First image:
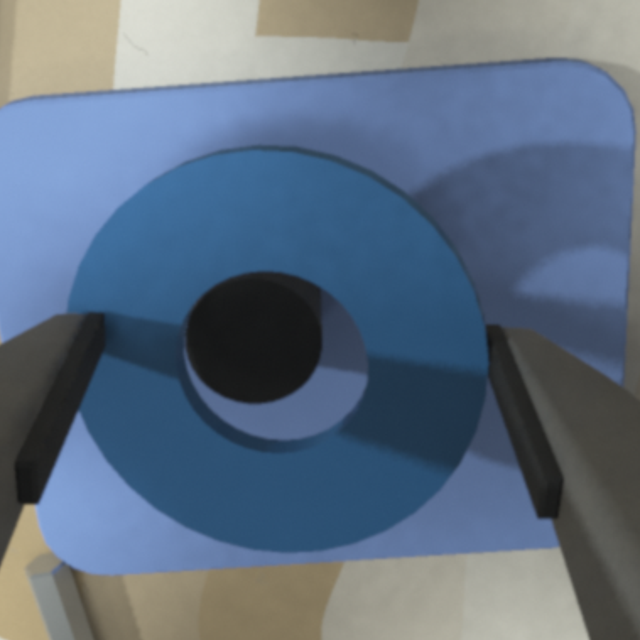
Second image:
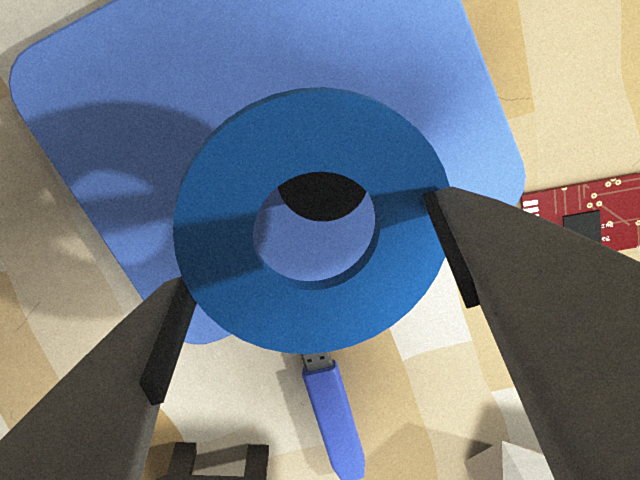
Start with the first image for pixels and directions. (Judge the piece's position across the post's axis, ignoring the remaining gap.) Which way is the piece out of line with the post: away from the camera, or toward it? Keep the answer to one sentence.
It is out of line toward the camera.
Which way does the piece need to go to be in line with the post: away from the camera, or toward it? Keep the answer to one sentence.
It needs to go away from the camera.
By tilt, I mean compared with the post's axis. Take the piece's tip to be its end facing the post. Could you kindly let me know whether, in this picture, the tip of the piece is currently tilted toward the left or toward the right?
The tip is tilted toward the right.
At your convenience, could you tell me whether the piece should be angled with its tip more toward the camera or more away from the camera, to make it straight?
Toward
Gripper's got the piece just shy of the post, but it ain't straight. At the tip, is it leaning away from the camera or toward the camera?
Away
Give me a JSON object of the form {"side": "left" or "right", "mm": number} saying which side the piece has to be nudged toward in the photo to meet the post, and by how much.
{"side": "left", "mm": 3.4}
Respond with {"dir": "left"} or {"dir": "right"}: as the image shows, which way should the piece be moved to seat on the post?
{"dir": "left"}
